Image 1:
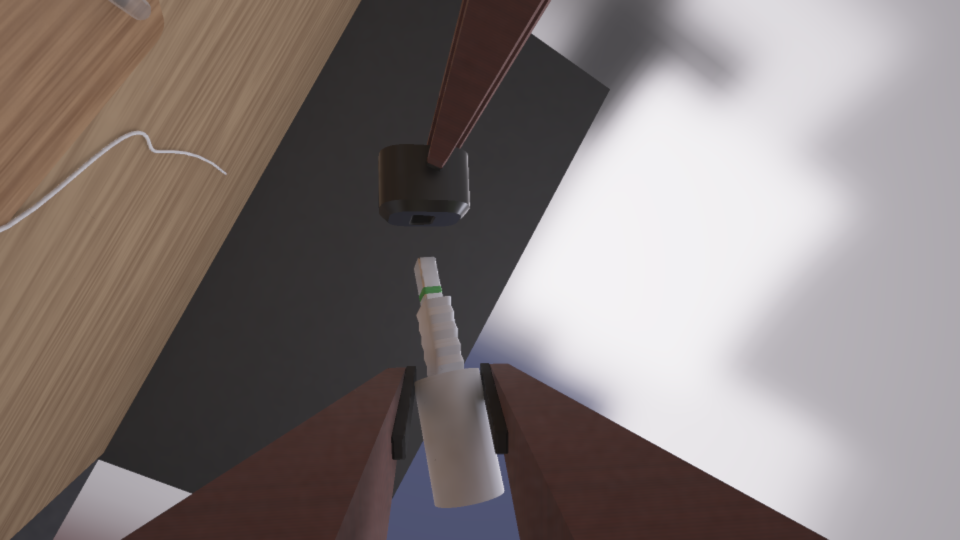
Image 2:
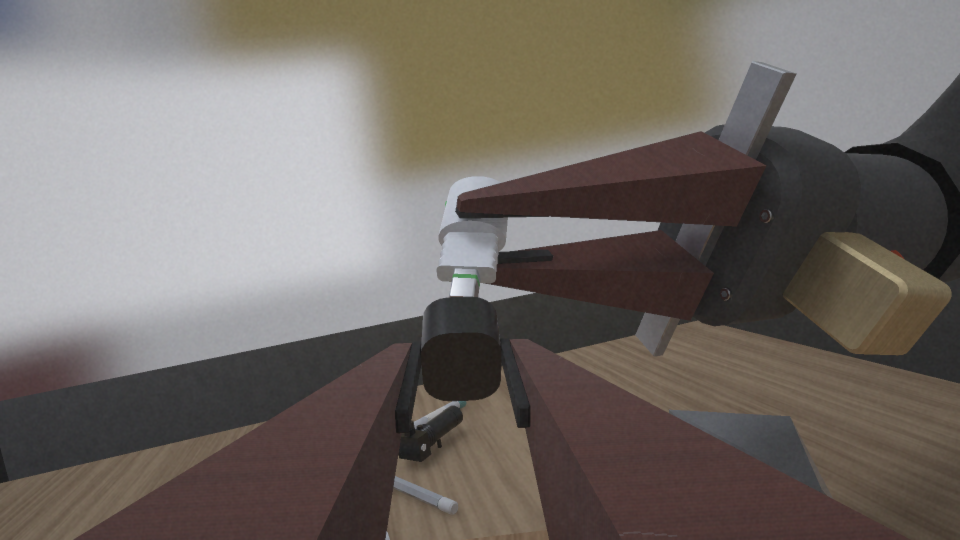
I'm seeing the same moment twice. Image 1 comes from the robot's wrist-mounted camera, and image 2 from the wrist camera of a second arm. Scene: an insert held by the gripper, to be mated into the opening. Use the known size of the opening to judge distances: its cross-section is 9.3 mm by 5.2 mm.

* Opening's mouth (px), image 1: [422, 220]
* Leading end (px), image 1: [424, 262]
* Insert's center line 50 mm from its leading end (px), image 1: [464, 472]
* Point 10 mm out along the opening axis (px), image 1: [423, 258]
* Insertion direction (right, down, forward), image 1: [-0.04, -0.99, 0.16]
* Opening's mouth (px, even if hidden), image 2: [457, 327]
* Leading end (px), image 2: [461, 301]
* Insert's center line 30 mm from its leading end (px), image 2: [472, 236]
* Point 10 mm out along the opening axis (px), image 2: [456, 304]
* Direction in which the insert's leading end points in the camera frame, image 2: [-0.09, 0.65, -0.75]
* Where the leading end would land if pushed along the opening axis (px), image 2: [462, 326]
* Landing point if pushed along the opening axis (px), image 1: [423, 218]
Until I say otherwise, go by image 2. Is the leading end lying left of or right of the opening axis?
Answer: Right
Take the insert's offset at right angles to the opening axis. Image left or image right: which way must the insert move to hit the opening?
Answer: Image left
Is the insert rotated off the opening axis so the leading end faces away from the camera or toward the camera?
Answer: Away
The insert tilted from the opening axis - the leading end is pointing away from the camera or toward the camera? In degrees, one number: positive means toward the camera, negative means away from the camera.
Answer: -8
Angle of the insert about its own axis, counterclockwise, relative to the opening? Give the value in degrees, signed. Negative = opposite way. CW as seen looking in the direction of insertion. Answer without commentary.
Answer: -1
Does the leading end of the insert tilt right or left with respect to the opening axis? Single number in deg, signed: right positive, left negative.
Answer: -8
